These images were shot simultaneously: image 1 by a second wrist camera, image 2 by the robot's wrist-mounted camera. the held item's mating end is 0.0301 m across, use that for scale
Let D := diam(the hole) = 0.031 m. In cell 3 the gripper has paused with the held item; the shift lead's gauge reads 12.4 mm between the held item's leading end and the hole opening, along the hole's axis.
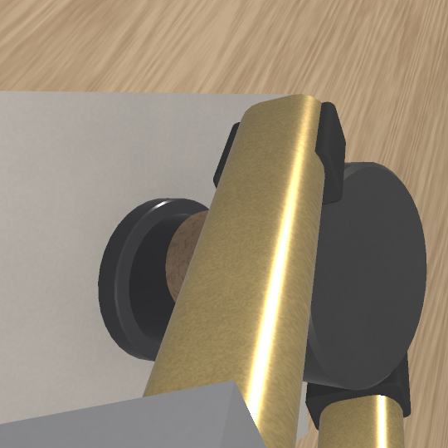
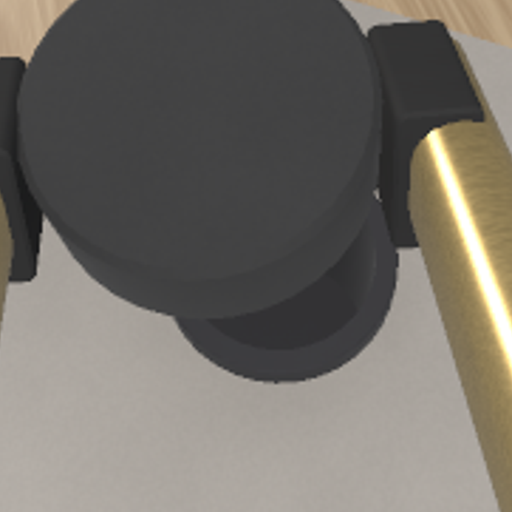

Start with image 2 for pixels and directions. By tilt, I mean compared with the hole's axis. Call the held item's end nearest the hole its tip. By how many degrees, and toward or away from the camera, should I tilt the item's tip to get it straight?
2 degrees, toward the camera.
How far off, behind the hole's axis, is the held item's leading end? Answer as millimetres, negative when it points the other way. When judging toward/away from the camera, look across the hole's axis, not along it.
-1.4
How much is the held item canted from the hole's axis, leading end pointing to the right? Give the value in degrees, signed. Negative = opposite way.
2
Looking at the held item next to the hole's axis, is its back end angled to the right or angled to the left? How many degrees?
2 degrees left
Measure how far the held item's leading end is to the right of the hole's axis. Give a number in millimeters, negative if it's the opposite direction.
-6.7
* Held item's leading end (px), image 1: (206, 264)
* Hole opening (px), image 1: (181, 280)
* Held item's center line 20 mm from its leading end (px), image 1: (277, 268)
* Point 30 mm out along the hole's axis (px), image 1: (285, 289)
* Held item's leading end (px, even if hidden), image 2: (232, 236)
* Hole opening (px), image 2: (278, 254)
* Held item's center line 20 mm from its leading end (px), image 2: (217, 182)
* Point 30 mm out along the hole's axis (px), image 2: (273, 170)
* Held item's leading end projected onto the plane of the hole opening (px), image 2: (236, 266)
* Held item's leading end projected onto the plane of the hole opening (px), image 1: (165, 261)
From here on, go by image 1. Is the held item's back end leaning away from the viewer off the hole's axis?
No
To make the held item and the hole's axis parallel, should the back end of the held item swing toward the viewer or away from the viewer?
Away
